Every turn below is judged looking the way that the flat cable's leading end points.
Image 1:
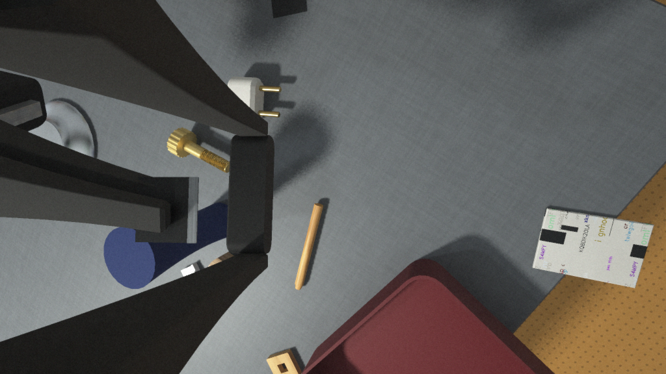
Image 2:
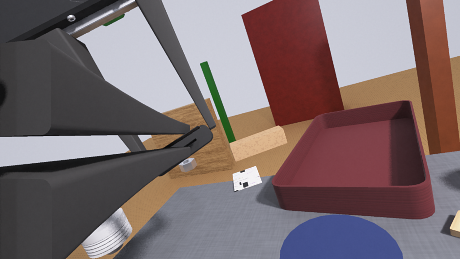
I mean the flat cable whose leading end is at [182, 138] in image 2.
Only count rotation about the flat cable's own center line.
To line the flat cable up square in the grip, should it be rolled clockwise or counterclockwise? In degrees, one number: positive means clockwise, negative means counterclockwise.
+32.0

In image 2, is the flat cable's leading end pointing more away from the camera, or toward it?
away
